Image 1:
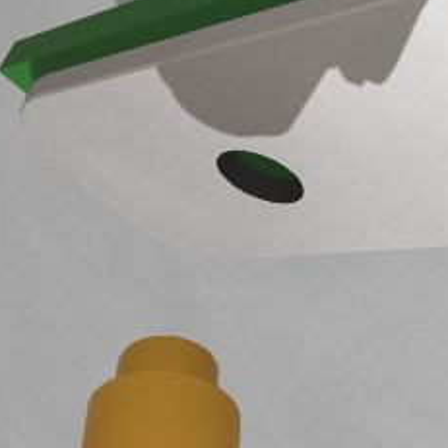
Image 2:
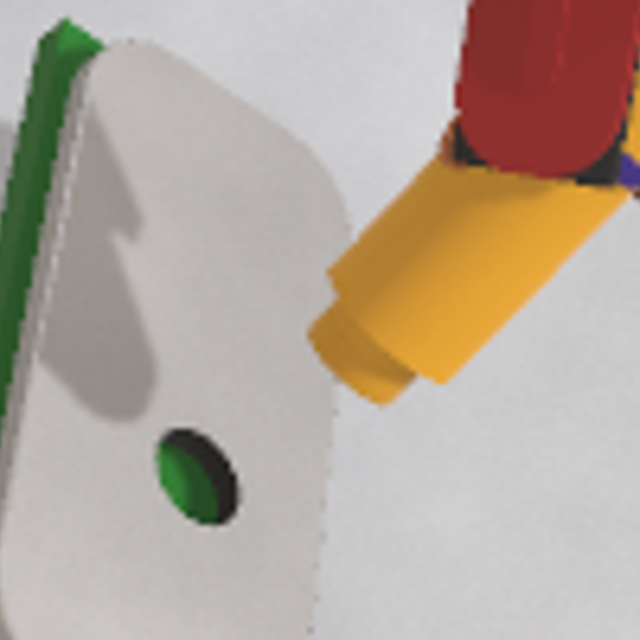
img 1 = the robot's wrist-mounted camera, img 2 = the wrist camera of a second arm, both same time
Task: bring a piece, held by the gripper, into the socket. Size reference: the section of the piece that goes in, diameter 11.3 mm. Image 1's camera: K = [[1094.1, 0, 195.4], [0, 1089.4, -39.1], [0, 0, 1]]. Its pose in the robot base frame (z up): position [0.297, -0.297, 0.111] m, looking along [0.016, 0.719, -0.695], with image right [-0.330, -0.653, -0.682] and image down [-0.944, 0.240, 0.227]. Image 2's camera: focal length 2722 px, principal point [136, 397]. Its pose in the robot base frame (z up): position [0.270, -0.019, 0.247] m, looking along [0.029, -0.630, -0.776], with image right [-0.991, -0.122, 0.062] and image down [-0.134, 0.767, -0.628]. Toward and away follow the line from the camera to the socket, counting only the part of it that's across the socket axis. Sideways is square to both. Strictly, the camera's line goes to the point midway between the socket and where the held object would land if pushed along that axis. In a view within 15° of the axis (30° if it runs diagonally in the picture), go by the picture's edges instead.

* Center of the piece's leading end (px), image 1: [168, 364]
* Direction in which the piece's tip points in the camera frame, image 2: [-0.64, 0.69, 0.33]
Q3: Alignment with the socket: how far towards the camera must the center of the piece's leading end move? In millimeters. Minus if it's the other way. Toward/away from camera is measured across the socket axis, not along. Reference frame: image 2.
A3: -1.4
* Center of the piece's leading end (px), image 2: [348, 366]
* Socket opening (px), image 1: [259, 177]
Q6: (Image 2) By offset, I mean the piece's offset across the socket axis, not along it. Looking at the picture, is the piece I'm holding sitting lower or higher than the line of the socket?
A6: higher
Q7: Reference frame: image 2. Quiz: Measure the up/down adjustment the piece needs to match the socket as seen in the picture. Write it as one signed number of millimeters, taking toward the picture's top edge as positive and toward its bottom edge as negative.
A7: -0.8 mm
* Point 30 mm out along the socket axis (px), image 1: [166, 406]
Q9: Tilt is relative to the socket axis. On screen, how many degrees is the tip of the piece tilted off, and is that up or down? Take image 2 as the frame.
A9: 11.8°, down
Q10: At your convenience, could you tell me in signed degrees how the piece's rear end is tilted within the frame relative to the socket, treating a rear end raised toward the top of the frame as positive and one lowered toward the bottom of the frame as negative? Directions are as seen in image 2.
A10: +11.8°
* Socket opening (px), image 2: [197, 476]
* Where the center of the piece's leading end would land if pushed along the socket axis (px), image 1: [248, 171]
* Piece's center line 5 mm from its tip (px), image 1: [164, 405]
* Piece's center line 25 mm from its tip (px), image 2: [519, 188]
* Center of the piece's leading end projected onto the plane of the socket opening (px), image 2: [186, 474]
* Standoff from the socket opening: 25.9 mm
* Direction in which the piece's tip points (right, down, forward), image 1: [0.06, -0.59, 0.80]
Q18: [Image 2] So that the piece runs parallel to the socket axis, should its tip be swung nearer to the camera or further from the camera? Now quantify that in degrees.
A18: Further, 20.5°
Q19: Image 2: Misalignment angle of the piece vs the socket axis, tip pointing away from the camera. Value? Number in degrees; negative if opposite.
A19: -20.5
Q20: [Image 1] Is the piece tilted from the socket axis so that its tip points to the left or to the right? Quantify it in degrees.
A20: Left, 15.5°
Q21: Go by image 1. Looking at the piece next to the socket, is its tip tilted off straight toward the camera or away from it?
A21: Its tip is tilted off away from the camera.
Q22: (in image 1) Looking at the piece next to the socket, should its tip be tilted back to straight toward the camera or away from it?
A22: Its tip should be tilted back toward the camera.
